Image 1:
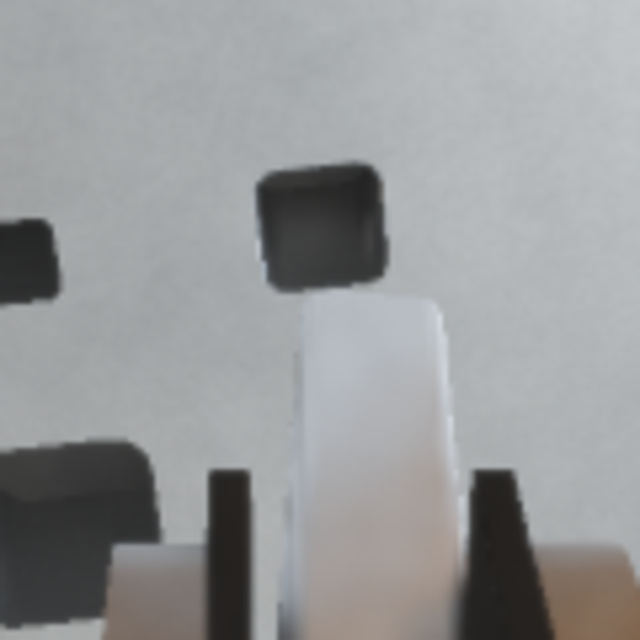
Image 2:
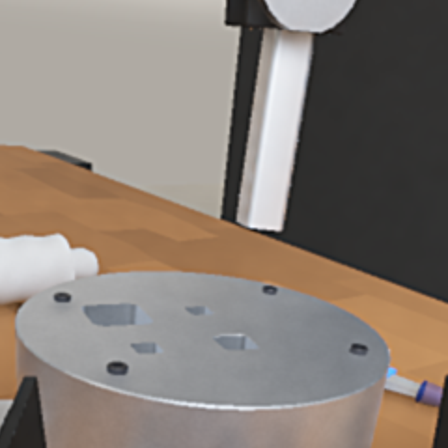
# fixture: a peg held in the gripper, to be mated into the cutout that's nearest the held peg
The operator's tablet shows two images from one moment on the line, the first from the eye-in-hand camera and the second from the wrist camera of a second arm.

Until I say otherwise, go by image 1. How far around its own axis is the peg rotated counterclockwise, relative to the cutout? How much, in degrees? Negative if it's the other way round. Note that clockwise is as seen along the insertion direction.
-10
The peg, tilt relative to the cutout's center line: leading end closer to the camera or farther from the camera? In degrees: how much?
4° farther
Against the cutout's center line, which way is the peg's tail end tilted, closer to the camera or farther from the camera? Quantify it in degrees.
4° closer
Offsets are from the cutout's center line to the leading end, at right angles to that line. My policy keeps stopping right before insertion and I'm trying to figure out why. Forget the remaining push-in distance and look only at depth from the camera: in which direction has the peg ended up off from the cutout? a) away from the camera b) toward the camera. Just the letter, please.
b
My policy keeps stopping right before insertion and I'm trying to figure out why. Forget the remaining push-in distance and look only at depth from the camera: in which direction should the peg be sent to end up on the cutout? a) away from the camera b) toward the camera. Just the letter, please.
a
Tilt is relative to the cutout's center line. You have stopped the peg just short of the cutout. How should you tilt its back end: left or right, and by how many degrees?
Right, 3°
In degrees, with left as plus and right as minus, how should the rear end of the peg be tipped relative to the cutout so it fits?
-3°
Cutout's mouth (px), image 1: (321, 228)
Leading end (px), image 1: (367, 361)
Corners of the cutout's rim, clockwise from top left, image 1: (252, 175), (379, 160), (389, 280), (266, 294)
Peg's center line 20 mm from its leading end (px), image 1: (368, 493)
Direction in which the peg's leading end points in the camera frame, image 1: [0.03, -0.45, 0.89]
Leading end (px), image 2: (259, 225)
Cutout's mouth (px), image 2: (235, 342)
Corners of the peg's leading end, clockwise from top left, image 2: (234, 220), (271, 224), (284, 231), (246, 226)
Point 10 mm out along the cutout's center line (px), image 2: (241, 300)
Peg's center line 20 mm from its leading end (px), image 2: (275, 124)
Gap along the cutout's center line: 27.0 mm
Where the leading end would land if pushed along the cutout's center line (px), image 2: (243, 344)
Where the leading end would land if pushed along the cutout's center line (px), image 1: (341, 208)
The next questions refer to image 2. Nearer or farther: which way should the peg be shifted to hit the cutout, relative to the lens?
Farther
